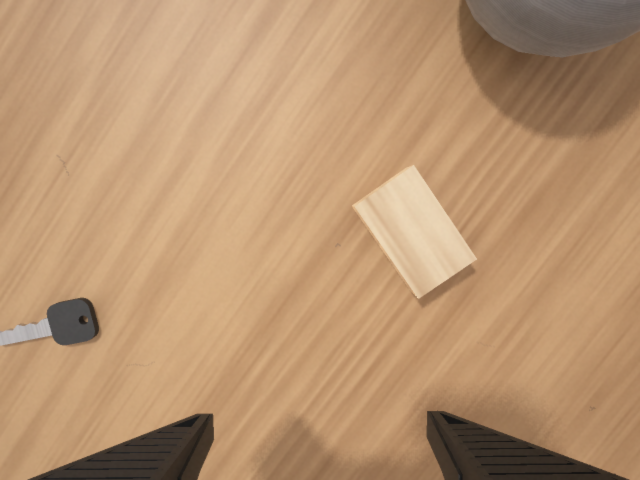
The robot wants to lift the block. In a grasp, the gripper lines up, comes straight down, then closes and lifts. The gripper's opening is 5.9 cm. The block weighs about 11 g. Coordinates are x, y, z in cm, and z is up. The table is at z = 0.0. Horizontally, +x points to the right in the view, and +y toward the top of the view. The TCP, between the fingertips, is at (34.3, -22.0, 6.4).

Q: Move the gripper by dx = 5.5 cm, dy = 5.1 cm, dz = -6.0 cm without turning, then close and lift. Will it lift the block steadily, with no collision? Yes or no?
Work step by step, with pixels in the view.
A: Open fingertips: (381, 227) and (524, 225)
Their height above the table: 0.4 cm
Way in: a finger hits the block at (383, 238).
Answer: No

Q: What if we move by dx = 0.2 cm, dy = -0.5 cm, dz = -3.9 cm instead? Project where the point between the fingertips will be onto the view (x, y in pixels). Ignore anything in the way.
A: (325, 379)

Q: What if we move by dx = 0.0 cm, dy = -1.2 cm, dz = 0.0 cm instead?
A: (320, 466)
